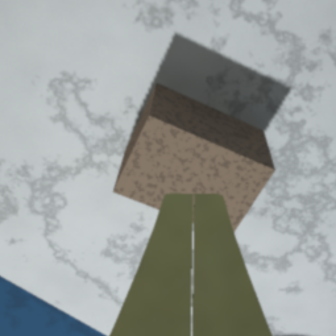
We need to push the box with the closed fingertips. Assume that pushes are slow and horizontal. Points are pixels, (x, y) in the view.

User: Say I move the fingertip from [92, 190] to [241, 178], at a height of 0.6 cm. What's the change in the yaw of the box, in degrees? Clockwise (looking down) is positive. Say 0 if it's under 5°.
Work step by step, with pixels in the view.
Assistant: In the view, it goes mostly right.
The center of mass is at [193, 159]. Projected to the push's height, it's at [193, 146].
The push's line passes below the center of mass.
Pushing right, below the center of mass, turns it counterclockwise.
Answer: -24
